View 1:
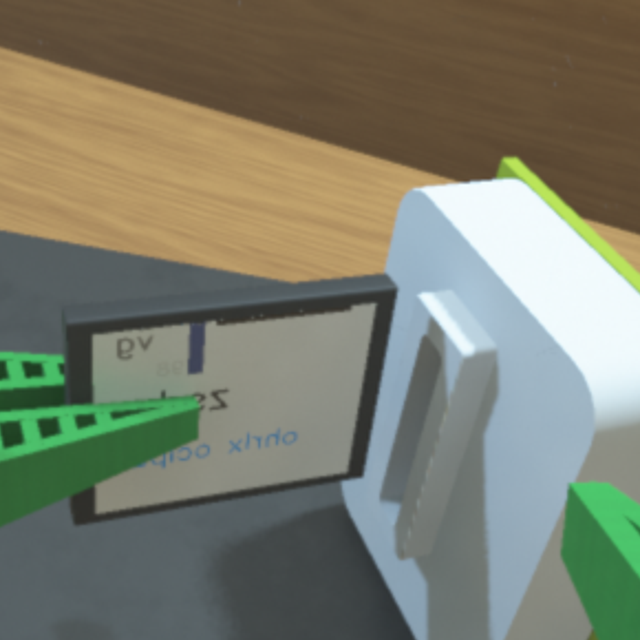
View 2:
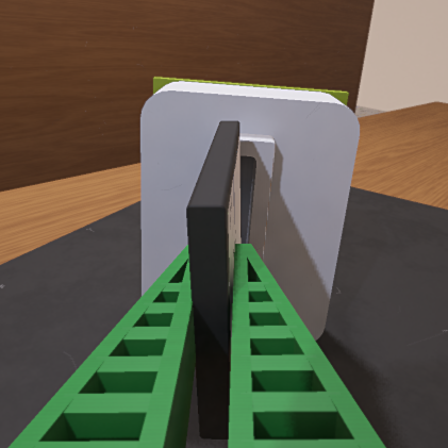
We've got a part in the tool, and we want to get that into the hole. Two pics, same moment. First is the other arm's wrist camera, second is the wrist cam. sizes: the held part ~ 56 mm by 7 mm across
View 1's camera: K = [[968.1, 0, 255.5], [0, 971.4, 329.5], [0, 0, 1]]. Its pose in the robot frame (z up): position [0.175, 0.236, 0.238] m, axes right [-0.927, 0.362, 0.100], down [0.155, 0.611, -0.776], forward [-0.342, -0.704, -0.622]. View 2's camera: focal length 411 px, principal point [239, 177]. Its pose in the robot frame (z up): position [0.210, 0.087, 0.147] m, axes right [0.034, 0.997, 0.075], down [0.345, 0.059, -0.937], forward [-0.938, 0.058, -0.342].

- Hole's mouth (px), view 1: [407, 435]
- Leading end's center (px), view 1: [374, 381]
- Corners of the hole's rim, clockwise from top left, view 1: [423, 330], [443, 357], [393, 528], [377, 500]
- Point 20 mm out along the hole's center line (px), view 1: [333, 449]
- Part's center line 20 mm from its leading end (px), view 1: [294, 392]
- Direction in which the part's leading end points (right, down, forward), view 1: [0.95, -0.11, 0.29]
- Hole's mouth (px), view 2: [238, 226]
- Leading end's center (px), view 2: [231, 197]
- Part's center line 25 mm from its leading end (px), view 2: [226, 228]
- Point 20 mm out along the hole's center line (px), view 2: [237, 252]
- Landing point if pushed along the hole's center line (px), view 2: [231, 186]
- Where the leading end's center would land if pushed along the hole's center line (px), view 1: [414, 374]

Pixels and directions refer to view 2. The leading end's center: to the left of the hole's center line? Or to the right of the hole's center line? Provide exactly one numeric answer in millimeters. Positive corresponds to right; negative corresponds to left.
-3

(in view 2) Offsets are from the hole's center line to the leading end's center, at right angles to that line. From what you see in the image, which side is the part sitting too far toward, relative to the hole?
The left

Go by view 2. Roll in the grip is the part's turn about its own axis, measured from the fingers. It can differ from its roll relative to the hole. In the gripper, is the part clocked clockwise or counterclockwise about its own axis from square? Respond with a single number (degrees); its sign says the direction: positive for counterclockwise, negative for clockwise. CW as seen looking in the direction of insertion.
0

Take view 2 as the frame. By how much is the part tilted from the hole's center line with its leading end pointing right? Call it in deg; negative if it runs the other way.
2

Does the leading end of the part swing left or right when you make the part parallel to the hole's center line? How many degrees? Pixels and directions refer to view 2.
2 degrees left

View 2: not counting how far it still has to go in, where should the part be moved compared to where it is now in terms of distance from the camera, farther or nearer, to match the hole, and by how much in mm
farther, 17 mm

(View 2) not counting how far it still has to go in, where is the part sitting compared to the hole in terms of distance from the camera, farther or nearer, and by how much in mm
nearer, 17 mm

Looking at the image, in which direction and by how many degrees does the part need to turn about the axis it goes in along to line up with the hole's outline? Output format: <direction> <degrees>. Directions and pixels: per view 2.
clockwise 5

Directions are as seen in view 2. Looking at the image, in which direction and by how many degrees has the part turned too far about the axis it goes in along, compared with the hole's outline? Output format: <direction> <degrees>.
counterclockwise 5
